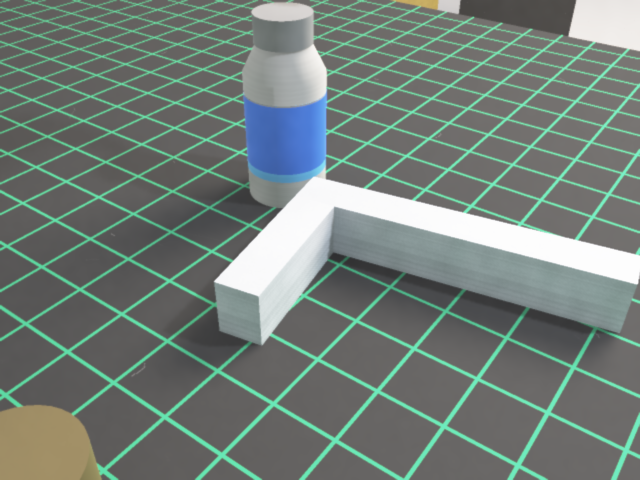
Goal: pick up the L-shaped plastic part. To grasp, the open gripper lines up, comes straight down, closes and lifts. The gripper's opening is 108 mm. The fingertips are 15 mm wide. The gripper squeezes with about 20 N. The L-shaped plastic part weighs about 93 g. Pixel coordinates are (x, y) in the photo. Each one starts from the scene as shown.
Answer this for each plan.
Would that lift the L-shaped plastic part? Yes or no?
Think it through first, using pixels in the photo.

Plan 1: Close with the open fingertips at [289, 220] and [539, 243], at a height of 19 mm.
Way in: a finger hits the L-shaped plastic part at [274, 218].
Answer: No

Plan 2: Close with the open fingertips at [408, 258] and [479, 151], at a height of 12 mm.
Way in: clear.
The fingers overlap it by 14 mm from their tips.
Width at the pads: 18 mm
Once gripped, the pads press on it head-on.
Weight: about 93 g
Center of mass: [399, 253], 14 mm horizontally from the middle of where it's gripped
The pads can hold that.
Answer: Yes

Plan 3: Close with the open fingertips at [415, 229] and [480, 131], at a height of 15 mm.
Way in: a finger hits the L-shaped plastic part at [394, 215].
Answer: No
